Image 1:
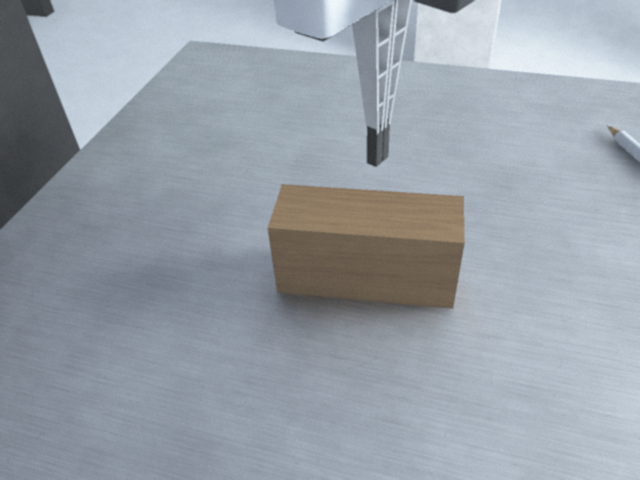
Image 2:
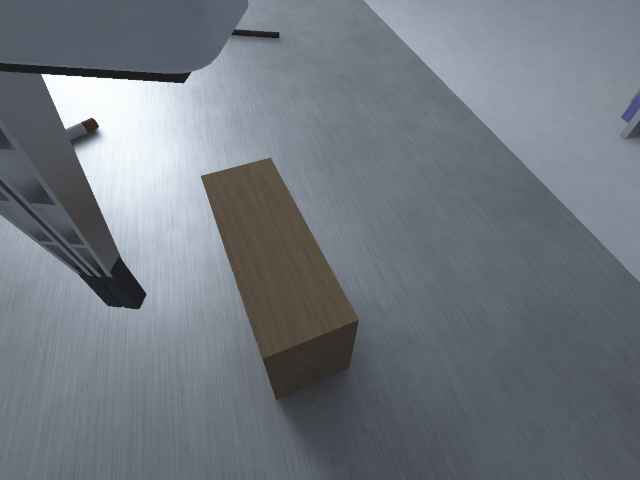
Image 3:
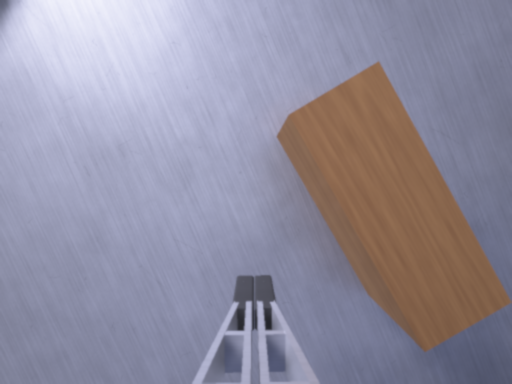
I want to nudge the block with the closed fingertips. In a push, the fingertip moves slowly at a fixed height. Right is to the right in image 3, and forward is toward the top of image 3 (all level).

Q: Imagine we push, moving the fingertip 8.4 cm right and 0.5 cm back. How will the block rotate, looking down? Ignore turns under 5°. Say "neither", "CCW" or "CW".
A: CCW

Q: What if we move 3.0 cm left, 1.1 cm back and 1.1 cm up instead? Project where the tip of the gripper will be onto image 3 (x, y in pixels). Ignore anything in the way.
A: [183, 320]

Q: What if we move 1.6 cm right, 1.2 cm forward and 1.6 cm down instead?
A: [285, 249]

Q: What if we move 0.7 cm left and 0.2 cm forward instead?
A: [238, 280]
